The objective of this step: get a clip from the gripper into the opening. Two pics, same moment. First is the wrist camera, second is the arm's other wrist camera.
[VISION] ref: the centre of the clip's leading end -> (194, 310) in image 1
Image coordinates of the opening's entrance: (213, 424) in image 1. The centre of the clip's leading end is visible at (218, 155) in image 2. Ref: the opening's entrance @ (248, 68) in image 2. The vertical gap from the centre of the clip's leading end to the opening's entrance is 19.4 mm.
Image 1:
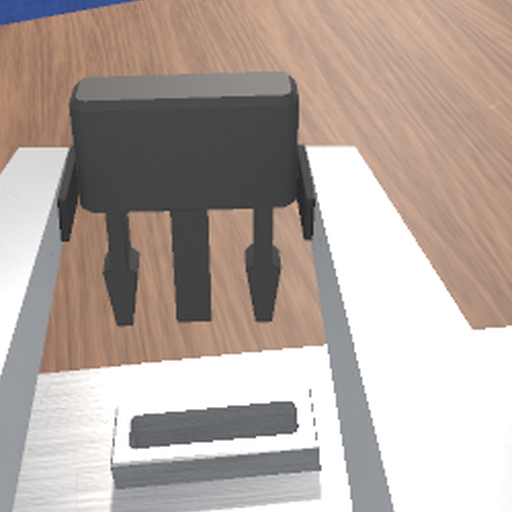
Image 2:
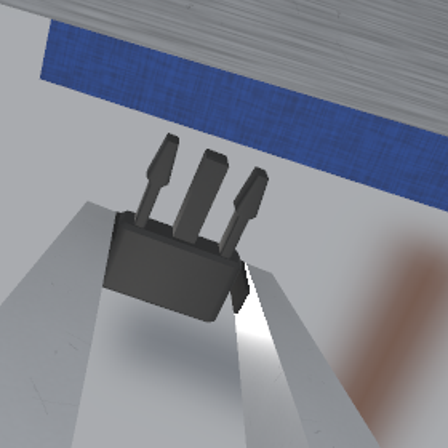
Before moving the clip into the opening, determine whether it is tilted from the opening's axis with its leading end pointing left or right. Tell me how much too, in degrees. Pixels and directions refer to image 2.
Right, 6 degrees
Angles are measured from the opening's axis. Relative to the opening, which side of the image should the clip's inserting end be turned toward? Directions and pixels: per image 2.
Left
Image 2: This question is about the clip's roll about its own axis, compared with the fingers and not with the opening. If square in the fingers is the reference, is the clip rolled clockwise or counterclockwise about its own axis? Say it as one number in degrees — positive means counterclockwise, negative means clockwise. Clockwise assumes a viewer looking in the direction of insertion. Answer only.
0
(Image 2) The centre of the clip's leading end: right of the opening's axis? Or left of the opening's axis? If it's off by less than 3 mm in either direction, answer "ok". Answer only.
ok
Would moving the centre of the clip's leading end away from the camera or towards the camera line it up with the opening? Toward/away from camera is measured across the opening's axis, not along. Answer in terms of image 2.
Towards
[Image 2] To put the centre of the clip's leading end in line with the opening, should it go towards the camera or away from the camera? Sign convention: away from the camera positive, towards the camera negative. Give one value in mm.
-4.3
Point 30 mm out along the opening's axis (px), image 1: (186, 272)
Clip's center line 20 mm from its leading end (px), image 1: (189, 197)
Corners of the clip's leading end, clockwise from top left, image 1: (119, 299), (269, 295), (272, 322), (116, 326)
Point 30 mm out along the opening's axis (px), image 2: (202, 207)
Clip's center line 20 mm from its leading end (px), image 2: (183, 235)
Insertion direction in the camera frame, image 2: [0.28, -0.87, -0.40]
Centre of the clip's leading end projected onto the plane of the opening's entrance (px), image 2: (247, 65)
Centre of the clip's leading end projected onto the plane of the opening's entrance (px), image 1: (210, 404)
